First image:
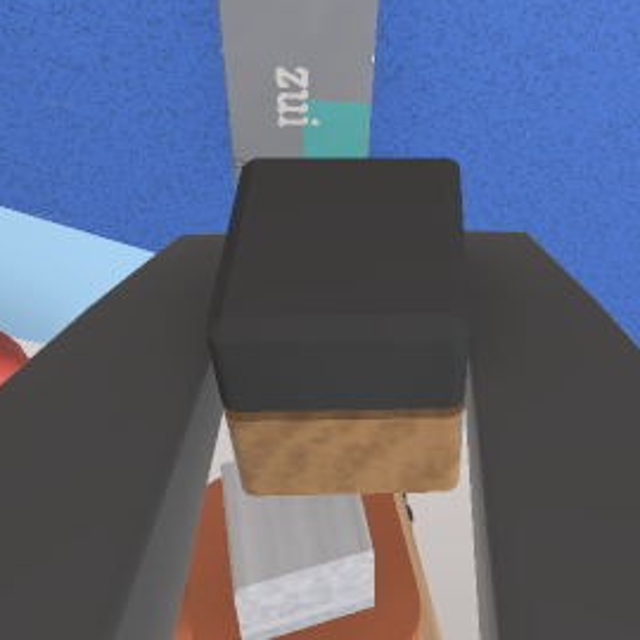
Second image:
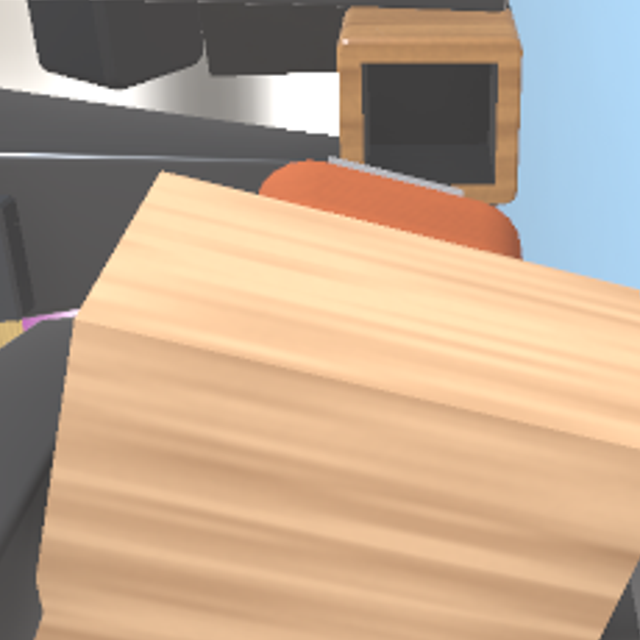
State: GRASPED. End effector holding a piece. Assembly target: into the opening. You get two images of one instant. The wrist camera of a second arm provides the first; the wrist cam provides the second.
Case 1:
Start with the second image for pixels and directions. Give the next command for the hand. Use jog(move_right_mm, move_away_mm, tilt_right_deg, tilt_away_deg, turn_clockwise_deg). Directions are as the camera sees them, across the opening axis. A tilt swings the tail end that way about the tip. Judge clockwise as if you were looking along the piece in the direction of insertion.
jog(4.8, -6.6, 2, -2, -15)

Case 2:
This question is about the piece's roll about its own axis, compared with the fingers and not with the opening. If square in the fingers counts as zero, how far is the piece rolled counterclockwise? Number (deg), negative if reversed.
-15.3

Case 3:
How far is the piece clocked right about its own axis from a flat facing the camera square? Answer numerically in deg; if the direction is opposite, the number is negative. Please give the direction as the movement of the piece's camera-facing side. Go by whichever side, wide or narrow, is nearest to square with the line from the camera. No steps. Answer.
7.4
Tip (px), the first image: [294, 505]
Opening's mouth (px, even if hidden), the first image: [356, 396]
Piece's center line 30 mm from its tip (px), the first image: [306, 635]
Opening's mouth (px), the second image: [429, 125]
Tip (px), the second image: [380, 227]
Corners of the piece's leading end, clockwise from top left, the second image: [332, 156], [458, 188], [424, 293], [304, 264]
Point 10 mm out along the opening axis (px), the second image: [430, 165]
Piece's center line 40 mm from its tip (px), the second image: [337, 542]
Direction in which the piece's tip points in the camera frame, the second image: [0.01, -0.43, 0.90]
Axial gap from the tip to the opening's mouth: 11.1 mm
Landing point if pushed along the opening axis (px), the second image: [384, 178]
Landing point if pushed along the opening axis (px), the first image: [284, 447]
